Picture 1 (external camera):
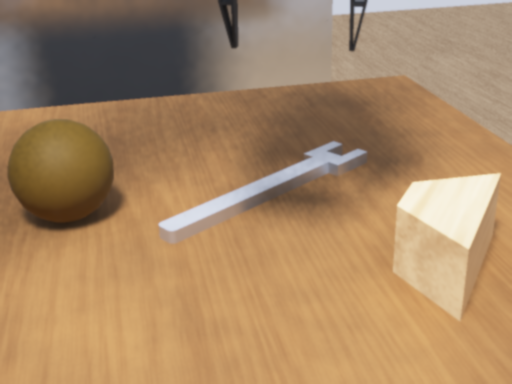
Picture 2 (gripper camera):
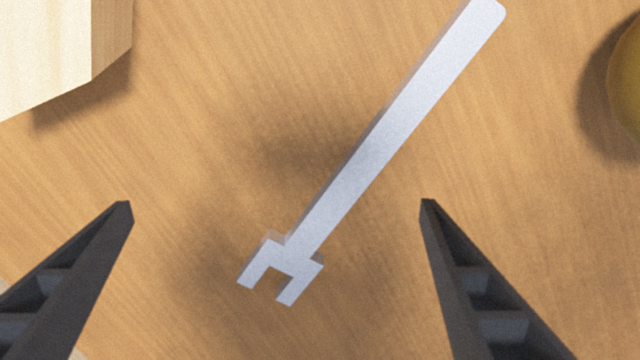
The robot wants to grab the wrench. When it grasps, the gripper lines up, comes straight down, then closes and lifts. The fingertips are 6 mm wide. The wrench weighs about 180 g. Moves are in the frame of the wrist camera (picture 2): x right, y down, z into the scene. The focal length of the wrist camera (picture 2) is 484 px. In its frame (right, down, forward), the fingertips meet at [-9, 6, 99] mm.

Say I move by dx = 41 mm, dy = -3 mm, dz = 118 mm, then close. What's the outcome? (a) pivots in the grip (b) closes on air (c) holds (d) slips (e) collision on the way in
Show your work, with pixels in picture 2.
Open fingertips: [325, 188] and [457, 187]
Their height above the table: 6 mm
Way in: a finger hits the wrench at [326, 196].
Answer: e
